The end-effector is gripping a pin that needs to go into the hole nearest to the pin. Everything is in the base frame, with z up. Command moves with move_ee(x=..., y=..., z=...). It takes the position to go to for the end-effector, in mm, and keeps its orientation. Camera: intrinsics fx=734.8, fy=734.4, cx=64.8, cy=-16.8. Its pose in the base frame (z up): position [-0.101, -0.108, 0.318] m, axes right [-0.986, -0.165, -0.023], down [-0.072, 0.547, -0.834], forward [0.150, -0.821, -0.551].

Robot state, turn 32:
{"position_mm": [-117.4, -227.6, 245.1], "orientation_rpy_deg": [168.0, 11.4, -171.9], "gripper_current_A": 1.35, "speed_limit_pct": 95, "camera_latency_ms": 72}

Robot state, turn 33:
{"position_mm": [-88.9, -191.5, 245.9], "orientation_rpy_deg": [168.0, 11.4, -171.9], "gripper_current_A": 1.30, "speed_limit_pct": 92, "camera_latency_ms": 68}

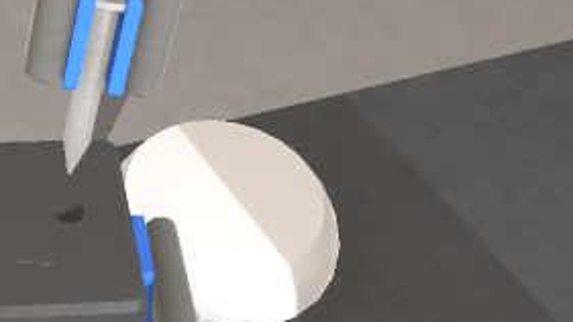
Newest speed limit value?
92%

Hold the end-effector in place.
move_ee(x=-88.9, y=-191.5, z=245.9)

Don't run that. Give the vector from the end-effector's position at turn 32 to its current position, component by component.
[28.5, 36.1, 0.8]

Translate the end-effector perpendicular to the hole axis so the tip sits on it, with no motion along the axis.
move_ee(x=-88.9, y=-191.8, z=245.8)
